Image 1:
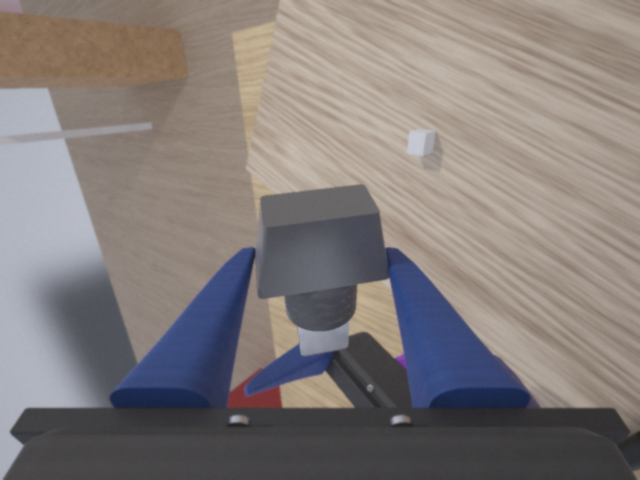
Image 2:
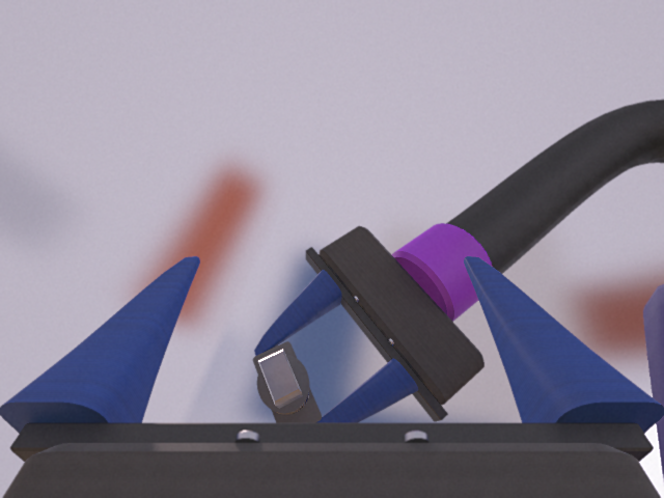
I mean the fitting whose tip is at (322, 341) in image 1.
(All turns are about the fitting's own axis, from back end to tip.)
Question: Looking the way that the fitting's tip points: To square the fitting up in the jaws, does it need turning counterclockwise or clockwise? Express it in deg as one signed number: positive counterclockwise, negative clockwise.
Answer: -11
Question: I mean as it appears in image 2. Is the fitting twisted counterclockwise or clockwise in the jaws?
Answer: clockwise
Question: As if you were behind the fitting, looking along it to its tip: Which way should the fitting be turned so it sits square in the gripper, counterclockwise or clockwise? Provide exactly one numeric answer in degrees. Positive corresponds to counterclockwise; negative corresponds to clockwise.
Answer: -11
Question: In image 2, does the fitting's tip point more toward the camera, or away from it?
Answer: toward
